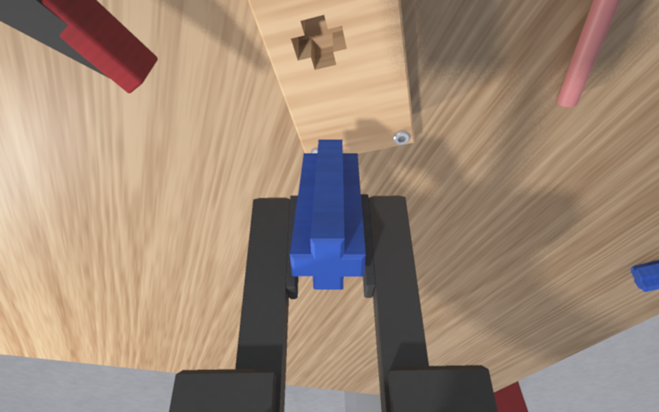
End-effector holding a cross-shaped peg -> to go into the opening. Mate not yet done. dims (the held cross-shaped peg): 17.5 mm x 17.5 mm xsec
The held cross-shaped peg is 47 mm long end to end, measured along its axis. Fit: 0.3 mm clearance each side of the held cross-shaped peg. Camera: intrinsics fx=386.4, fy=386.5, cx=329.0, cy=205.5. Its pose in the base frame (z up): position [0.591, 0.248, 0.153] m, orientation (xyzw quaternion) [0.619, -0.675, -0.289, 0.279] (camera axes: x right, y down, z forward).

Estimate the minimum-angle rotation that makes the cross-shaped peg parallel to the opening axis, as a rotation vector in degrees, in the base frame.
[1, -9, 0]
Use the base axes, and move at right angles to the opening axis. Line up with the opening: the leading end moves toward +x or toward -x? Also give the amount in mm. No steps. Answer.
23.3 mm +x
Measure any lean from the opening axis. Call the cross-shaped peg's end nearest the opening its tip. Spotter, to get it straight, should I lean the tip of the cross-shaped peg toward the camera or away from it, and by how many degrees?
Toward the camera, 9°
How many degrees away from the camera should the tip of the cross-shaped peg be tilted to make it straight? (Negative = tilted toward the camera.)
-9°
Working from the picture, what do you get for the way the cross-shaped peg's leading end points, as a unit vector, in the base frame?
[-0.15, -0.02, -0.99]
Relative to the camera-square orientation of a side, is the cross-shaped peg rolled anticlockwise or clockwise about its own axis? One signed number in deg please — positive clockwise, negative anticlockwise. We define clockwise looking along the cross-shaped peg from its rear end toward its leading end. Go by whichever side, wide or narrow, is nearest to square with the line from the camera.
-2
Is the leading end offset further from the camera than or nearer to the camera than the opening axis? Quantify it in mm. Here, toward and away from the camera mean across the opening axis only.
23.1 mm further
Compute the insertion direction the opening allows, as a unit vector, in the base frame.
[0.00, 0.00, -1.00]
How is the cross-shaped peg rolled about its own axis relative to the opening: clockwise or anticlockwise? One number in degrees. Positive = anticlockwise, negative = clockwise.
-13
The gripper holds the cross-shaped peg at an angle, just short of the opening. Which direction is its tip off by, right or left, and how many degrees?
Right, 2 degrees
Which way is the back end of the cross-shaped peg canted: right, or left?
It's canted left.
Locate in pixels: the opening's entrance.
(319, 43)
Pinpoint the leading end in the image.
(330, 161)
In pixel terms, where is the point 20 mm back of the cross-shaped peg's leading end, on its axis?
(329, 198)
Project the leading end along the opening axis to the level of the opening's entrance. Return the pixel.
(328, 101)
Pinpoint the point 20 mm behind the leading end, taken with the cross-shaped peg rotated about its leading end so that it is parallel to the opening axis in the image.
(332, 206)
